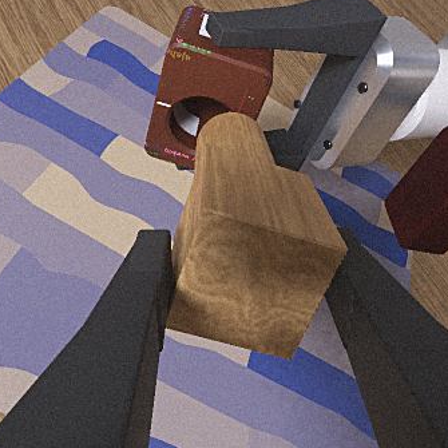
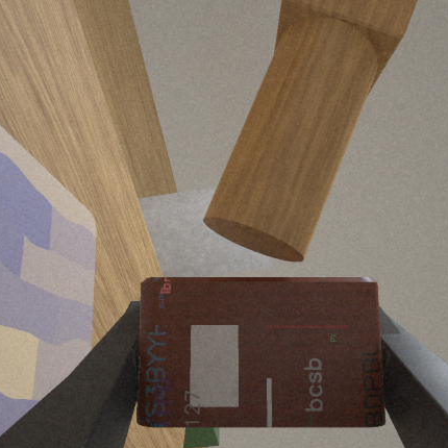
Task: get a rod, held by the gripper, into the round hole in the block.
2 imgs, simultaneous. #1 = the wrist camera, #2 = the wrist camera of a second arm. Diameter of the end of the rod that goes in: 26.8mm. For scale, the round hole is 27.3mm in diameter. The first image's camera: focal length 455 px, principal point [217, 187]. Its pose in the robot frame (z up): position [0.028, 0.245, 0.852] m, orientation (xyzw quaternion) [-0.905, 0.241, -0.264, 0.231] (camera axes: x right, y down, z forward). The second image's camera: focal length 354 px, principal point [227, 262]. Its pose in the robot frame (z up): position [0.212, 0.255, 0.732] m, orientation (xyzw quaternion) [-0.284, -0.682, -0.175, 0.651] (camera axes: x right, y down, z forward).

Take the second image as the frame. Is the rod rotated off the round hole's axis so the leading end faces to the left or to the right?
left
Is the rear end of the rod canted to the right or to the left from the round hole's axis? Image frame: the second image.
right
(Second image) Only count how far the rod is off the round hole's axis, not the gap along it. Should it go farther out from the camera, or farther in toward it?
Farther out from the camera, 12.0 mm.
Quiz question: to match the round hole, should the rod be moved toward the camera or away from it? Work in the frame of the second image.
Away from it
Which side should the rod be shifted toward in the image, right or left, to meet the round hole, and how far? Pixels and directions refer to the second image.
Left, 3.7 mm
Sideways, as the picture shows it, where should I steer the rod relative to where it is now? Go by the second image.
Further left
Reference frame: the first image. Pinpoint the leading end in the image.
[231, 146]
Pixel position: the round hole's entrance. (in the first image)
[202, 128]
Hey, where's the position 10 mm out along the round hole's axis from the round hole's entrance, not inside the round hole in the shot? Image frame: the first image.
[198, 143]
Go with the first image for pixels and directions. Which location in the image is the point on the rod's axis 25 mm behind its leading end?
[234, 169]
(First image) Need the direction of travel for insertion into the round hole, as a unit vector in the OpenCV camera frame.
[0.11, -0.70, 0.71]
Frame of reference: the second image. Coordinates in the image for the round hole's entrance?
[239, 283]
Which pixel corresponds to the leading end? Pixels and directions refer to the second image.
[252, 240]
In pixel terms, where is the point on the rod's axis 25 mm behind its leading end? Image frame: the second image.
[288, 152]
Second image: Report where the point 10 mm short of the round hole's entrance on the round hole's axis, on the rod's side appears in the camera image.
[238, 248]
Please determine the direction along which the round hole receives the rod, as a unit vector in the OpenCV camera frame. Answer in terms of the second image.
[0.00, 0.99, -0.14]
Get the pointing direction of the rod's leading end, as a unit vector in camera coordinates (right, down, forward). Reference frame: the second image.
[-0.38, 0.92, -0.11]
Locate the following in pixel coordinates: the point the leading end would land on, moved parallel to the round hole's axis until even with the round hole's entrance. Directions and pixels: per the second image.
[253, 279]
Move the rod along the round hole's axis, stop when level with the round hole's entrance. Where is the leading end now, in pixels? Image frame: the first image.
[233, 131]
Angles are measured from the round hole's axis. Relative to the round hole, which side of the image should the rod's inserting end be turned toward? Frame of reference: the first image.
Right
